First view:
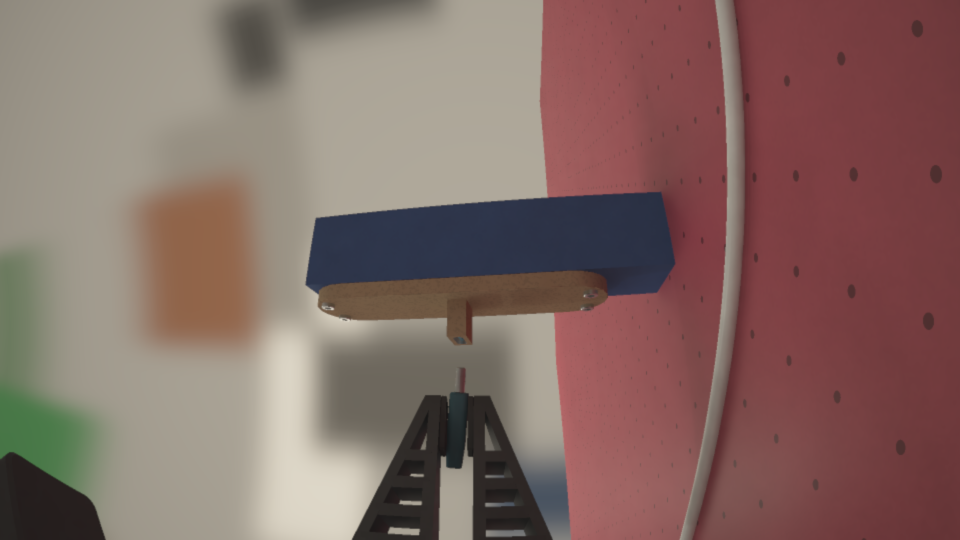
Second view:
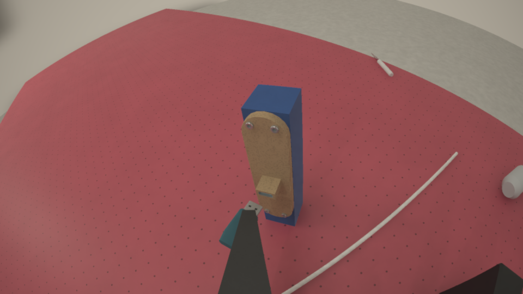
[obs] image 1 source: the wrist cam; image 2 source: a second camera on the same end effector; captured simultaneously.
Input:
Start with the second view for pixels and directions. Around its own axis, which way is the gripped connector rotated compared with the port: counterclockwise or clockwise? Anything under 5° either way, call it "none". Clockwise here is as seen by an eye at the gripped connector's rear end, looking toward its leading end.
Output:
Clockwise
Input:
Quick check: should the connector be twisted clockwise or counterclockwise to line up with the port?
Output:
counterclockwise
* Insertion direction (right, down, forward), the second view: [0.36, -0.68, 0.64]
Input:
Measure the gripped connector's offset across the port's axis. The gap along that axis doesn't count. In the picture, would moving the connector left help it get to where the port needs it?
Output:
No
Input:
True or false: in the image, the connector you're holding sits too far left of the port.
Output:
True
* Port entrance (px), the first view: (460, 340)
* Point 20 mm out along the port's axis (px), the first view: (459, 412)
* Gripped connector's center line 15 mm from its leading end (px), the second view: (241, 225)
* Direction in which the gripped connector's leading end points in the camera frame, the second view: [0.48, -0.59, 0.65]
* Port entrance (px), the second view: (265, 194)
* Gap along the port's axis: 0.72 cm
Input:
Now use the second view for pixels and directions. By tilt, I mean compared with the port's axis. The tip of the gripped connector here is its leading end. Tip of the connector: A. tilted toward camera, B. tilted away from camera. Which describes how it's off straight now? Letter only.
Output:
B
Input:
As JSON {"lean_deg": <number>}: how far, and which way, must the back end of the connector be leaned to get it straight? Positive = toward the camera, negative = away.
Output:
{"lean_deg": -2}
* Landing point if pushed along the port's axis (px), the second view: (261, 193)
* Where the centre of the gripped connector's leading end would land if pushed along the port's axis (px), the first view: (461, 342)
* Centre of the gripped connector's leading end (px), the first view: (461, 367)
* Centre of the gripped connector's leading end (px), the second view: (256, 204)
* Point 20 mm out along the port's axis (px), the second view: (251, 226)
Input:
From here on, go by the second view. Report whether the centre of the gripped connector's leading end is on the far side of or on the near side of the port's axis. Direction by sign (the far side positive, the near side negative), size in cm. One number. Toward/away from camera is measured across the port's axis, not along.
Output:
0.09
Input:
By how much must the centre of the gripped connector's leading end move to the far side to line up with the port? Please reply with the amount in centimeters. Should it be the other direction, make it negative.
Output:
-0.09
